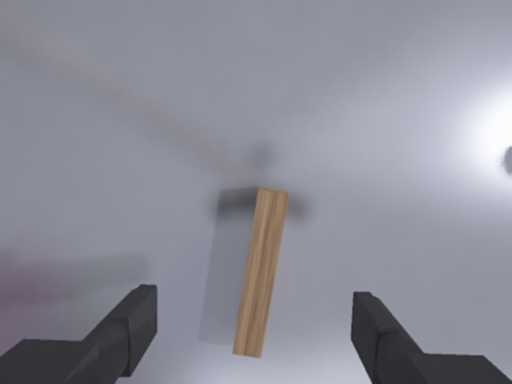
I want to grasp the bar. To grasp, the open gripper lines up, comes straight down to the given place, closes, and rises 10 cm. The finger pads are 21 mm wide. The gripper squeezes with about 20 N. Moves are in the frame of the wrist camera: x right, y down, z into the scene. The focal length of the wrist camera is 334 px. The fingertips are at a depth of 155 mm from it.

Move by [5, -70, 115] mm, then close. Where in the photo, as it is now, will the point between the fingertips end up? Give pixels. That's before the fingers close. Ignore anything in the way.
[260, 174]

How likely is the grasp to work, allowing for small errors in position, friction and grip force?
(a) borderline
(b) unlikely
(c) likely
a

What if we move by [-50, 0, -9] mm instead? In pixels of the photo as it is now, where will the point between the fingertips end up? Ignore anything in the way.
[139, 320]

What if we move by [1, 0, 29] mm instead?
[257, 293]
